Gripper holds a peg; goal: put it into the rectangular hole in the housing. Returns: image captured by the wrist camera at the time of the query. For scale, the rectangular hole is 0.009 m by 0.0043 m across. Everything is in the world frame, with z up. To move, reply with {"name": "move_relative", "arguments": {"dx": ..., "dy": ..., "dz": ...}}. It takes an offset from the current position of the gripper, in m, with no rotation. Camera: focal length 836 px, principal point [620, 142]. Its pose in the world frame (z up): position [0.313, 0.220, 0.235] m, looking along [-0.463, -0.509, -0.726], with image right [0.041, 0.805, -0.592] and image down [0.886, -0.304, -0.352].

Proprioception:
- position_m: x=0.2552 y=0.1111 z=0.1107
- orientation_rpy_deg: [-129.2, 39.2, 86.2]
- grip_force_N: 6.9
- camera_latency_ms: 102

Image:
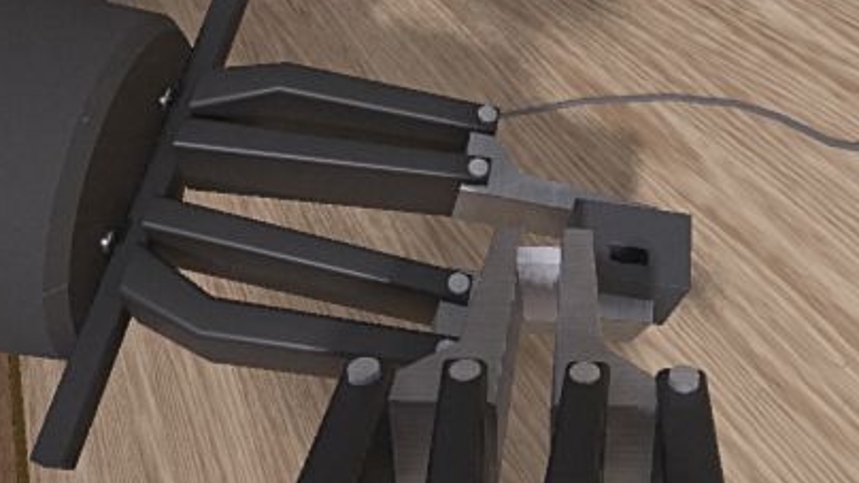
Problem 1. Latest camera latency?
102 ms
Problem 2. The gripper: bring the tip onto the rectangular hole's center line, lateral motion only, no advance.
{"name": "move_relative", "arguments": {"dx": -0.0145, "dy": 0.0133, "dz": -0.0147}}
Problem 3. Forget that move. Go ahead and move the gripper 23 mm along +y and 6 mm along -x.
{"name": "move_relative", "arguments": {"dx": -0.0060, "dy": 0.0230, "dz": 0.0000}}
